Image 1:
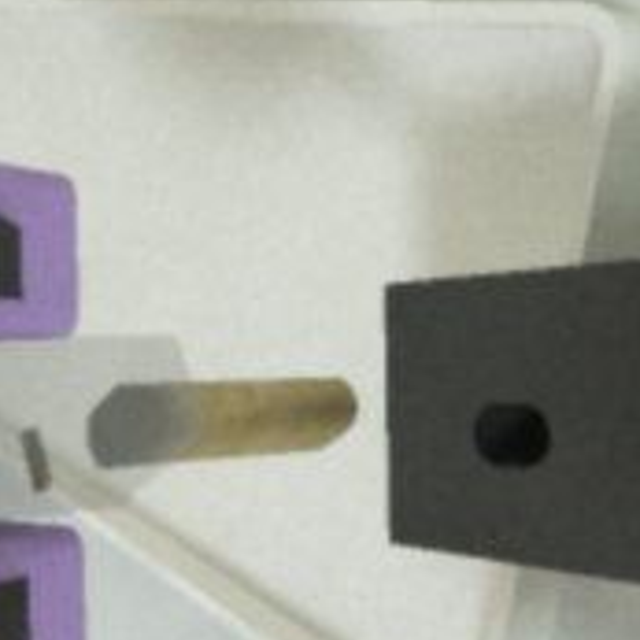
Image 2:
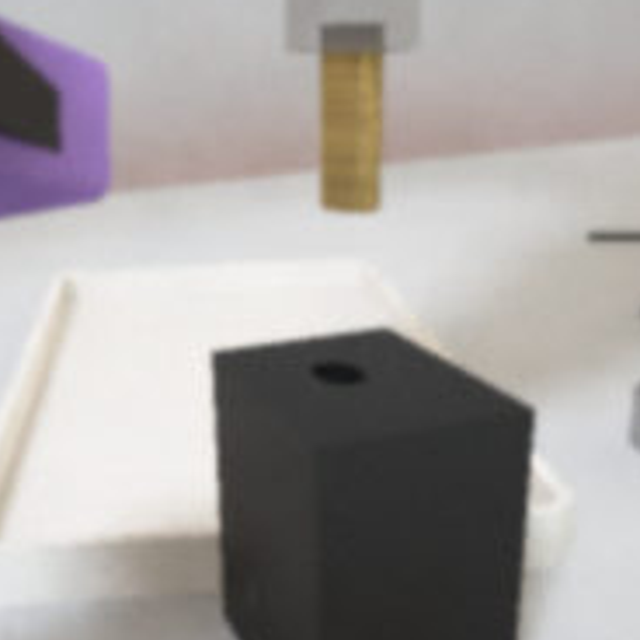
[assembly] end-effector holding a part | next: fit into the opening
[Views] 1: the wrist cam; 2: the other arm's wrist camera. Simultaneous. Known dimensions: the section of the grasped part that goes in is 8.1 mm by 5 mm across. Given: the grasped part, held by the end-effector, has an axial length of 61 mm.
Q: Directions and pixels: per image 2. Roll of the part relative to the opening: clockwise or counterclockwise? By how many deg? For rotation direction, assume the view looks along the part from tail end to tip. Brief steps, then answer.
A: Across its tip, its midline runs from (326, 206) to (374, 212)
Matched to the opening, that would run from (337, 204) to (363, 214)
So it's rolled about 28° counterclockwise
Final answer: Counterclockwise, 28°
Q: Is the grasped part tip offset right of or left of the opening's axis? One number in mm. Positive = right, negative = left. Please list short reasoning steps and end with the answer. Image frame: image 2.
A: Tip at (350, 209), opening at (338, 373)
Gap along the axis ≈ 20.4 mm
Pushed straight in, it lands at (349, 364)
Its miss has a component of 10.9 px right
Scale that way ≈ 7.64 px/mm
Offset = 10.9 / 7.64 = 1.4 mm
Final answer: 1.4
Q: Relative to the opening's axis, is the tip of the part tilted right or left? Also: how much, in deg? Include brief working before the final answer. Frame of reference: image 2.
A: Tip at (350, 209)
20 mm back along its center line: (351, 37)
If it were straight, that would be at (351, 37)
The difference has a component of 0.6 px right
At about 8.54 px/mm, that's 0.6 / 8.54 = 0.1 mm
Its tail end leans asin(0.1 / 20) = 0° that way
Final answer: 0°
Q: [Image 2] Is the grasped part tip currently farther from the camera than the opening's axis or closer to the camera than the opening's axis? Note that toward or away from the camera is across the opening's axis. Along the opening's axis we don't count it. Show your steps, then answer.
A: Image 2: tip at (350, 209), opening at (338, 373)
Image 1: tip at (328, 414), opening at (510, 435)
Let g be the gap along the axis, d the offset away from image 2's camera, and s the offset to the right in image 2
s ≈ 1.4 mm
In image 2 it looks 20.5 mm out along the axis: 0.95 g + 0.32 d = 20.5
In image 1 it looks -3.1 mm across the axis (down is positive): -0.51 d - 0.86 s = -3.1
Solving: g = 20.3 mm, d = 3.7 mm
Final answer: Farther
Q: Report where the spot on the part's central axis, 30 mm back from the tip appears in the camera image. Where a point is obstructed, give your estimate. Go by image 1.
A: (8, 432)
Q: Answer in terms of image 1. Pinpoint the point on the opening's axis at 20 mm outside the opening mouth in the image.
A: (354, 448)
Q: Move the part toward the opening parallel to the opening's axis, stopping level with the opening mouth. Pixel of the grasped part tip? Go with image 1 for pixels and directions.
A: (488, 404)
